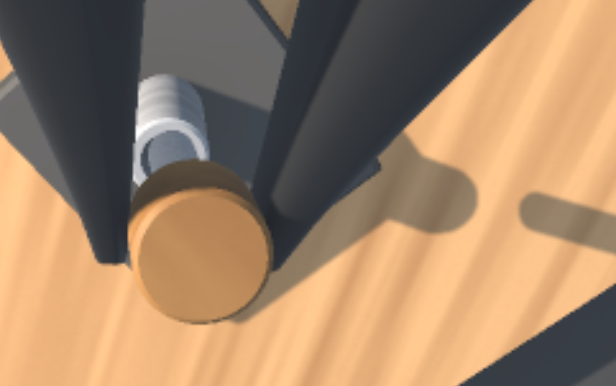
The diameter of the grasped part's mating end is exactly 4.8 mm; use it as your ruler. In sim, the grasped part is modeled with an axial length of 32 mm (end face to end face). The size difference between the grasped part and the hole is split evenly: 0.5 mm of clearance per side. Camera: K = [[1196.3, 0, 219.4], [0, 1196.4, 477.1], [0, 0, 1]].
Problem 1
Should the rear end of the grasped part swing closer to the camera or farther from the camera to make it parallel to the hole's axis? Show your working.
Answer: Tip at (171, 154)
30 mm back along its center line: (200, 251)
If it were straight, that would be at (183, 300)
The difference has a component of 45.6 px closer to the camera
At about 11.28 px/mm, that's 45.6 / 11.28 = 4.0 mm
Its rear end leans asin(4.0 / 30) = 8° that way, so its tip points farther from the camera
Answer: Farther

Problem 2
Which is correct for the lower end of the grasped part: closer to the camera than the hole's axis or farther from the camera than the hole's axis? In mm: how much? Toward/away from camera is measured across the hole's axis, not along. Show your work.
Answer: Tip at (171, 154), hole at (168, 159)
Gap along the axis ≈ 5.8 mm
Pushed straight in, it lands at (170, 132)
Its miss has a component of 27.3 px closer to the camera
Scale that way ≈ 9.19 px/mm
Offset = 27.3 / 9.19 = 3.0 mm
Answer: Closer, 3.0 mm

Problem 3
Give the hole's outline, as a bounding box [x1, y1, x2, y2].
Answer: [140, 133, 195, 186]

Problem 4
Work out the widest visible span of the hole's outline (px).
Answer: 56 px

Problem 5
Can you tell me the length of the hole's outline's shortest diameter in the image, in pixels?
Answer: 53 px

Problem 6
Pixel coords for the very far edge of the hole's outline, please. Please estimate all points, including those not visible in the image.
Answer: (170, 186)

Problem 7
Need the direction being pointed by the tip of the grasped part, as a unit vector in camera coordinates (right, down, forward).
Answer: [-0.11, -0.49, 0.87]
